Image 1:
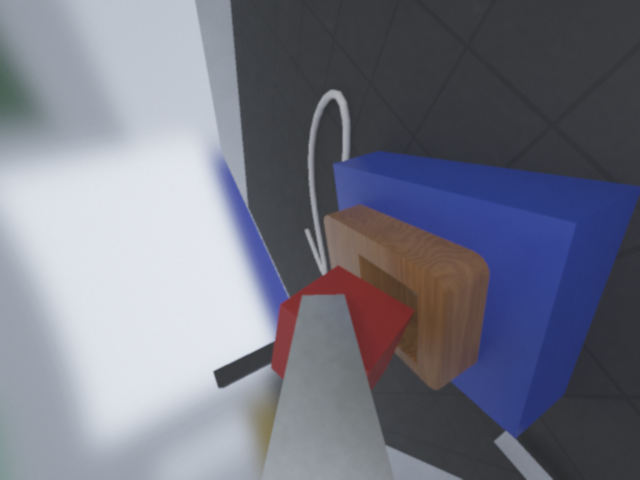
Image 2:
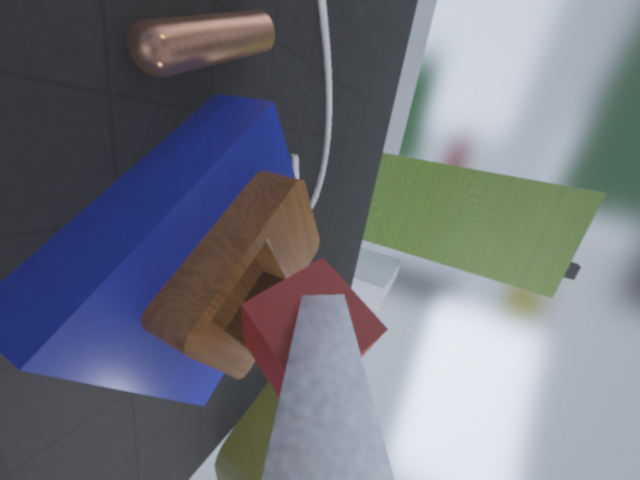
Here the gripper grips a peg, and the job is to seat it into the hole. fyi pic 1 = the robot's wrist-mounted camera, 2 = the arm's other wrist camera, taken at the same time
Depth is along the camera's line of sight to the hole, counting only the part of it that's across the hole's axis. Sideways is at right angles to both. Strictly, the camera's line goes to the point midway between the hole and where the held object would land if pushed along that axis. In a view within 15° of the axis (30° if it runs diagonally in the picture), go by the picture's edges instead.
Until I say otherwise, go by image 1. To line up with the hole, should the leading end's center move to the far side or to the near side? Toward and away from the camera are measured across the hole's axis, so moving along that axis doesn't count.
near side

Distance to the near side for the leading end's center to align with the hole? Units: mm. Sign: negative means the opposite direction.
3.0

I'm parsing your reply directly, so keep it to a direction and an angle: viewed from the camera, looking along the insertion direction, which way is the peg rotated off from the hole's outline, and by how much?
clockwise 16°

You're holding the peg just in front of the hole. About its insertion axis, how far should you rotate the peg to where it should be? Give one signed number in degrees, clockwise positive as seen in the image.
-16°

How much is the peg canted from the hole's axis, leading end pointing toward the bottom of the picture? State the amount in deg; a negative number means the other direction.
-12

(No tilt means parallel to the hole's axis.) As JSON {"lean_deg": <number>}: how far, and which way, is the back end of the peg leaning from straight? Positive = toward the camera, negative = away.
{"lean_deg": 24}
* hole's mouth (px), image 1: (386, 306)
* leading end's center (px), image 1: (362, 317)
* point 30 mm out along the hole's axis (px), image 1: (335, 332)
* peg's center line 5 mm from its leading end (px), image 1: (357, 322)
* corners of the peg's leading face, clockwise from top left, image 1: (338, 264), (414, 310), (386, 368), (323, 322)
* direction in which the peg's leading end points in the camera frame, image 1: [0.61, -0.31, 0.73]
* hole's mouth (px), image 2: (257, 297)
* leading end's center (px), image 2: (281, 301)
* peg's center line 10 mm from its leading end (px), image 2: (294, 318)
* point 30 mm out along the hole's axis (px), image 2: (311, 321)
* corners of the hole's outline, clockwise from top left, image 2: (267, 240), (288, 281), (249, 348), (212, 321)
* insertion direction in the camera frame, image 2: [-0.89, -0.29, 0.36]
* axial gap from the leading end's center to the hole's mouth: 13.1 mm
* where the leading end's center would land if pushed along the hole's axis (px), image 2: (259, 291)
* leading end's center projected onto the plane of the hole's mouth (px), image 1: (383, 306)
